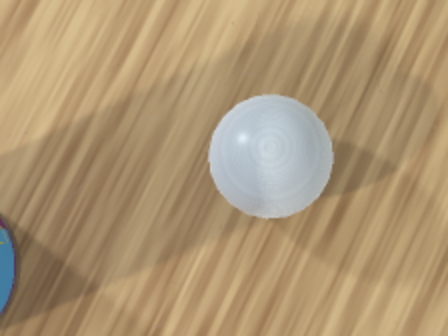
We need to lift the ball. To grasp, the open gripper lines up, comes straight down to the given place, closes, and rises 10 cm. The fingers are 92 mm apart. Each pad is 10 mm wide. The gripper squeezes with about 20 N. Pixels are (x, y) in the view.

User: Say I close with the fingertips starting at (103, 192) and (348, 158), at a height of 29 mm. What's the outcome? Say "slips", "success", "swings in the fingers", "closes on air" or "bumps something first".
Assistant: success
